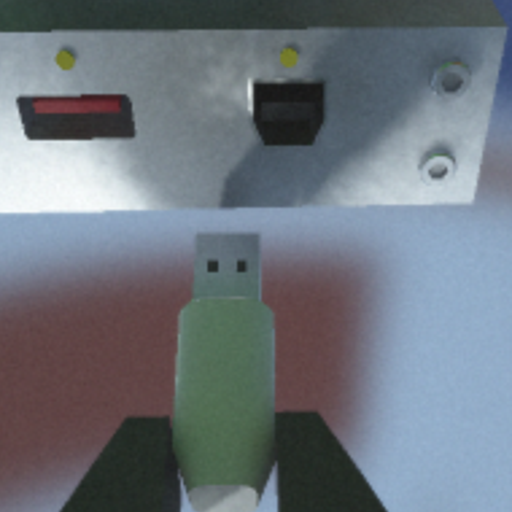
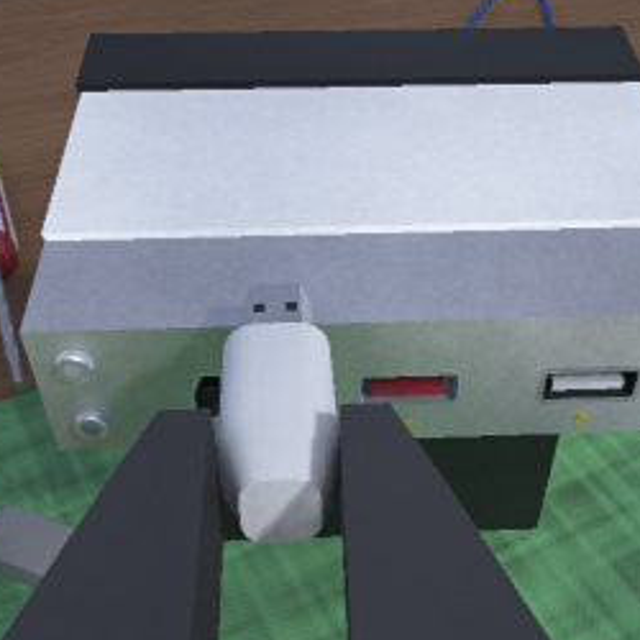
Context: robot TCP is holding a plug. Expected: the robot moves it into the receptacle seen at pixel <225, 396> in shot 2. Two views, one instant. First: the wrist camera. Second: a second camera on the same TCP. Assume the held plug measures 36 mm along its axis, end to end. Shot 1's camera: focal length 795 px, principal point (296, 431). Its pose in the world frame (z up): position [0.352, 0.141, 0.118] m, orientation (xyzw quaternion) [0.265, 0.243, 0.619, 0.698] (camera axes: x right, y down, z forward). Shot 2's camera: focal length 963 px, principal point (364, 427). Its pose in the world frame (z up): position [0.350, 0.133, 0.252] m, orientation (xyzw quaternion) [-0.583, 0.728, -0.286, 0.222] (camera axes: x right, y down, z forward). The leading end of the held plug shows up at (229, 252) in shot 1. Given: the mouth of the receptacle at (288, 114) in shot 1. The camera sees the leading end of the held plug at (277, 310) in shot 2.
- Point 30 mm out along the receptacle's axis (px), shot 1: (304, 271)
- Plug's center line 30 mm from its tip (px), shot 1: (224, 455)
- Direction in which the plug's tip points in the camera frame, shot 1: [-0.03, -0.86, 0.52]
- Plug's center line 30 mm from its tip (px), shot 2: (280, 472)
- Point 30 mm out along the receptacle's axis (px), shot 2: (214, 590)
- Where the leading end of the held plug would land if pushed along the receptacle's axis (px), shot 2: (277, 295)
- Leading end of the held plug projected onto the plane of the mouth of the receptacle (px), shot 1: (229, 240)
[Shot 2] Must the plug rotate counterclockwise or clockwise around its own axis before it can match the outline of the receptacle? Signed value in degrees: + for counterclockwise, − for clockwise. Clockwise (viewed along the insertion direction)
0
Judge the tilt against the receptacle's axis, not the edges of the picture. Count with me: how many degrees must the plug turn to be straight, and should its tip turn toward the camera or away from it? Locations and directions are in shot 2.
11 degrees, toward the camera.
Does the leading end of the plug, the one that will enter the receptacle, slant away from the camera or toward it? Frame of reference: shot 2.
away
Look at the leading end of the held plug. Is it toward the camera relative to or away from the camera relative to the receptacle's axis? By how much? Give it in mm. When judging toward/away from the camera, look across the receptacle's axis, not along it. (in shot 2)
Toward, 17.6 mm
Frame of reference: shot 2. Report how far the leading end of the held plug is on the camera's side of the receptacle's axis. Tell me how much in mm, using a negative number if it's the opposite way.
17.6
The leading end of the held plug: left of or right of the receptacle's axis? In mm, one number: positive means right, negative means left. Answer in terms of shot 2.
5.9
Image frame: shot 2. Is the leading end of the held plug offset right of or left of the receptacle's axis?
Right
